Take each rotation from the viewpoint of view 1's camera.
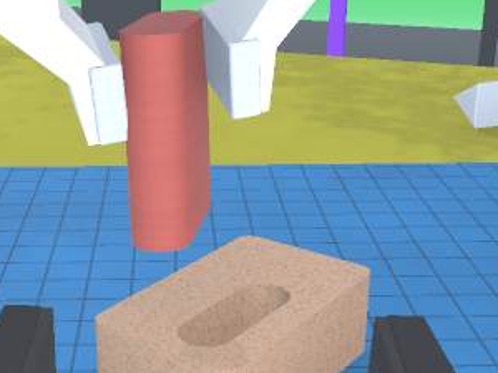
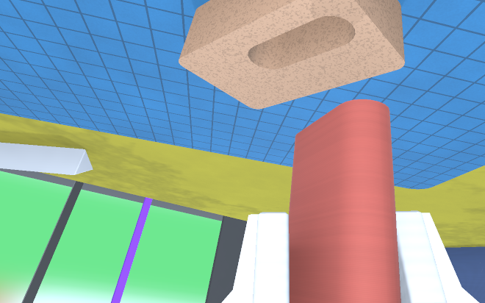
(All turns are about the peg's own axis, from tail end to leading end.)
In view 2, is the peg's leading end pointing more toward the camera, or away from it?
away

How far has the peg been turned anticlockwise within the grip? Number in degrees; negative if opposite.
-25
